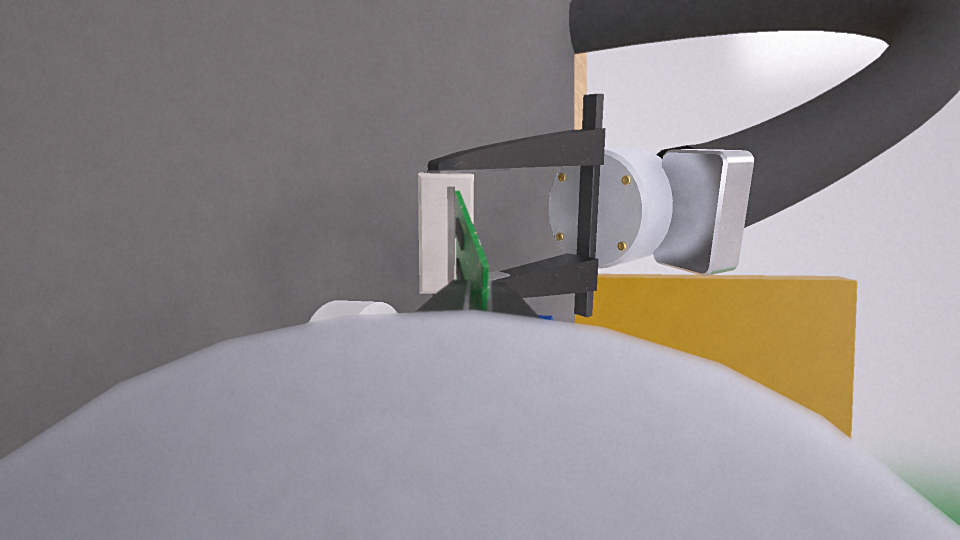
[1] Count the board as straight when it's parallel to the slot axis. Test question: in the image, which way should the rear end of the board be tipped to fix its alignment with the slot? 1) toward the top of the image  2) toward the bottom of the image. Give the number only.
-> 1

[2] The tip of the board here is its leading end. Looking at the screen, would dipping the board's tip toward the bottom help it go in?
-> Yes

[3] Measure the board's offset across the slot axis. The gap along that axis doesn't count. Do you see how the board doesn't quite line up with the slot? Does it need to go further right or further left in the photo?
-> It needs to go further left.

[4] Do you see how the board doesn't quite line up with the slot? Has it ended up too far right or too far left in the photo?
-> It's ended up too far right.

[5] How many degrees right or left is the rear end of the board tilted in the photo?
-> 5° right.

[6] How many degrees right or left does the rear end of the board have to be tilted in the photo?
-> 5° left.

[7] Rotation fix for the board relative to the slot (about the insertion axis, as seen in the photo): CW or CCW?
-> CW

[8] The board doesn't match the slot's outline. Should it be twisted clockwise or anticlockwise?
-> clockwise

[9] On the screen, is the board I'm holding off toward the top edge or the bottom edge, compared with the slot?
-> top
